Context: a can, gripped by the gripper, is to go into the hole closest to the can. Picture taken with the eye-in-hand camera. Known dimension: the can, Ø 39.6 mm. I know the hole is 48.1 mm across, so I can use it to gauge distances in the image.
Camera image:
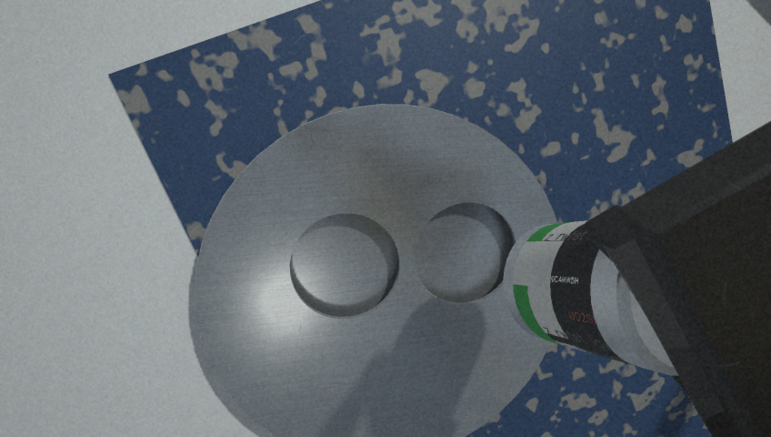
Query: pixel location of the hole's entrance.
[466, 254]

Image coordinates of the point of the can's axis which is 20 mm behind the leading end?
[592, 285]

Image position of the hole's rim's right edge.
[516, 252]

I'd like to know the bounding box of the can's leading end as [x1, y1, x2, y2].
[504, 230, 588, 333]

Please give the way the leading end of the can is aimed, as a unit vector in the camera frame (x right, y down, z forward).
[-0.33, 0.07, 0.94]

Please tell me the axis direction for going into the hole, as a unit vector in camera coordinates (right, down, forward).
[-0.16, -0.19, 0.97]

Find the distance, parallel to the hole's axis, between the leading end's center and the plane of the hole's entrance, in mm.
50 mm

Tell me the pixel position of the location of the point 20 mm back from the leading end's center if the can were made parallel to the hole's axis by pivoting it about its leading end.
[582, 302]

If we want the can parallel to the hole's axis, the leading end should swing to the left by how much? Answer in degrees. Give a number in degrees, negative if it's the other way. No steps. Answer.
-11

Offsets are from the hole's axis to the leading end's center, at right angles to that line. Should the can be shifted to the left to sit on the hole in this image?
Yes

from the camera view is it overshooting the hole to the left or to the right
to the right

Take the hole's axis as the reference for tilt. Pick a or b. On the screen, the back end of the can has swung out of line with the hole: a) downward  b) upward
b

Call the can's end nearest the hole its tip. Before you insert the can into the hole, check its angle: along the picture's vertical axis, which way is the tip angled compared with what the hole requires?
Down

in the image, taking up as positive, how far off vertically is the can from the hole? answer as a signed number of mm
+4 mm

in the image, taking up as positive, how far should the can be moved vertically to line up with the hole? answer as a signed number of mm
-4 mm
